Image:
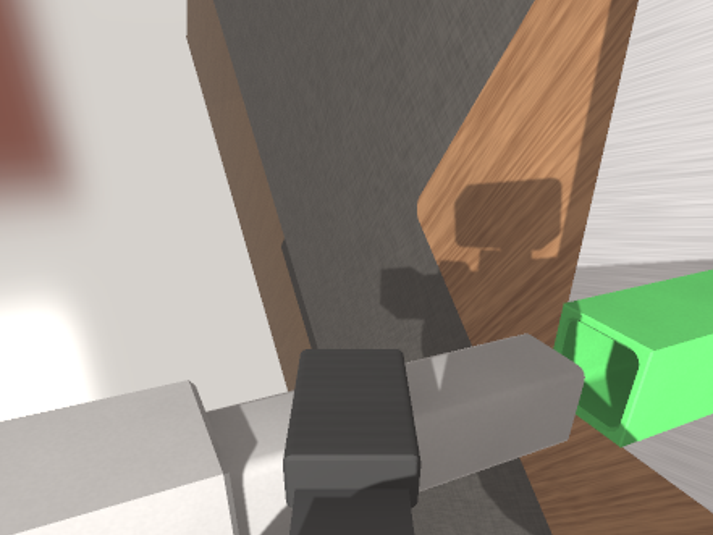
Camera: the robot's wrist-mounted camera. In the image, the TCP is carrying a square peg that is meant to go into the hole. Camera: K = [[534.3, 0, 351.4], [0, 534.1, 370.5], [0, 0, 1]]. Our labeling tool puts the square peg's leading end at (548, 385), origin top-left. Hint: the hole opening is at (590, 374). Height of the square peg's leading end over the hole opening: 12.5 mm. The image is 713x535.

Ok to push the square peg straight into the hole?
Yes. It's lined up and straight, so push it straight in.
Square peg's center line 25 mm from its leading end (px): (456, 412)
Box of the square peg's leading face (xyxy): [516, 335, 586, 437]
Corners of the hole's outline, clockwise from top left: (567, 317), (639, 356), (613, 433), (551, 388)
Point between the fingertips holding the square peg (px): (351, 435)
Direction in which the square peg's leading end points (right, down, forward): [0.91, -0.22, 0.36]
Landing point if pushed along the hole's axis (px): (589, 373)
